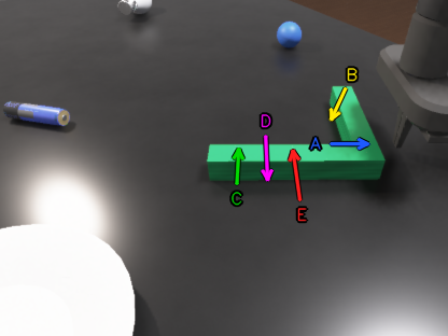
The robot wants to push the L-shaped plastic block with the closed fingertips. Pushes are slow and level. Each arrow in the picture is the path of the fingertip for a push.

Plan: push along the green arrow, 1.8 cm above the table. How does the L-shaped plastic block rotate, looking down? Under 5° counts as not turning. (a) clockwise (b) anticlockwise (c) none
a
